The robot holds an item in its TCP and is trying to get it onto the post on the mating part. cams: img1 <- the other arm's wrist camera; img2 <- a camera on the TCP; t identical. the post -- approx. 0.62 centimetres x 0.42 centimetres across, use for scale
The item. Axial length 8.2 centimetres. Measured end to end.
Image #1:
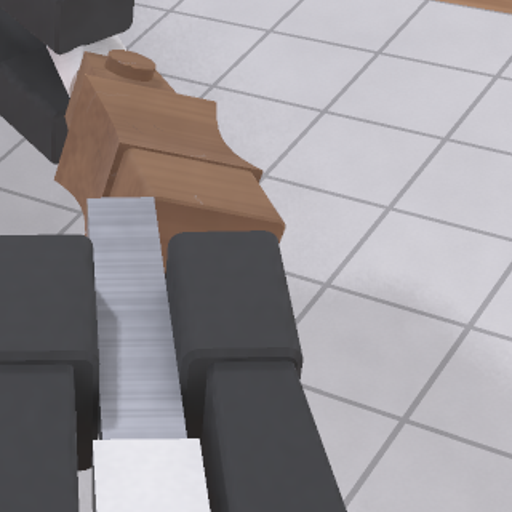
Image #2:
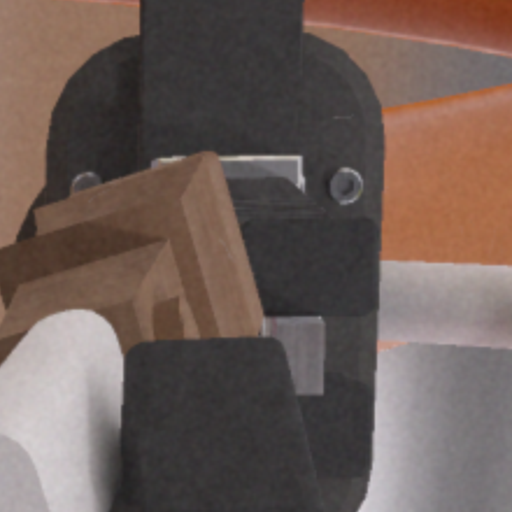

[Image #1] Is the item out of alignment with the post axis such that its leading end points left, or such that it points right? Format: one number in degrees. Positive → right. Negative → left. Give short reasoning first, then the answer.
Leading end at x=199, y=266
50 mm back along its center line: x=108, y=90
If it were straight, that would be at x=164, y=65
The difference has a component of 59.4 px left
At about 7.6 px/mm, that's 59.4 / 7.6 = 7.8 mm
Its rear end leans asin(7.8 / 50) = 9° that way, so its leading end points right
Final answer: 9

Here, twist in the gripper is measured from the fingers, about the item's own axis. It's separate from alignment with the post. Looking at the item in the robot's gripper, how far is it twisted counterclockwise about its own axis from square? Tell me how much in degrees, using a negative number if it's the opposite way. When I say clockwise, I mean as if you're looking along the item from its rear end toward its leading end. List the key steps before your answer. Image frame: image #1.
Across its leading end, its midline runs from x=130, y=253 to x=266, y=278
Square in the fingers, that would run from x=127, y=272 to x=271, y=259
So it's rolled about 17° counterclockwise
Final answer: 17

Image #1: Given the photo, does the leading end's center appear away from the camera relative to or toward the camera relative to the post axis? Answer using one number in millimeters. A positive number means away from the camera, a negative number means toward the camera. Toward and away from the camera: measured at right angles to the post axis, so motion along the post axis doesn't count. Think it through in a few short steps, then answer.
Leading end at x=199, y=266, post at x=120, y=217
Gap along the axis ≈ 9.7 mm
Pushed straight on, it lands at x=208, y=317
Its miss has a component of 112.6 px away from the camera
Scale that way ≈ 8.71 px/mm
Offset = 112.6 / 8.71 = 12.9 mm
Final answer: 12.9

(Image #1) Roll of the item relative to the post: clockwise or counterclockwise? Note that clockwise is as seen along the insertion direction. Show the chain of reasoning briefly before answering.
Across its leading end, its midline runs from x=130, y=253 to x=266, y=278
Matched to the post, that would run from x=127, y=273 to x=271, y=259
So it's rolled about 17° counterclockwise
Final answer: counterclockwise

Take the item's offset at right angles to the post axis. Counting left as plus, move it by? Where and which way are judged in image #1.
7.1 mm

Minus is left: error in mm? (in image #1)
7.1 mm

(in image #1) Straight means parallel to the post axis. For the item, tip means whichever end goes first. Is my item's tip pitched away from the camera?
No.

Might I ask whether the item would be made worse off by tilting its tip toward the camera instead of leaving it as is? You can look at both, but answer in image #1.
Yes
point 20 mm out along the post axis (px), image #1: x=110, y=122
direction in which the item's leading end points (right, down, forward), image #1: [0.11, 0.55, -0.83]
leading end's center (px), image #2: x=164, y=259
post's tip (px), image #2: x=299, y=359
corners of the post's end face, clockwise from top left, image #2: x=276, y=324, x=325, y=323, x=322, y=394, x=274, y=394
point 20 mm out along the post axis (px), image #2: x=305, y=374
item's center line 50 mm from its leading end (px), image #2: x=82, y=392
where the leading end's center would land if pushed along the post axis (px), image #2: x=169, y=257
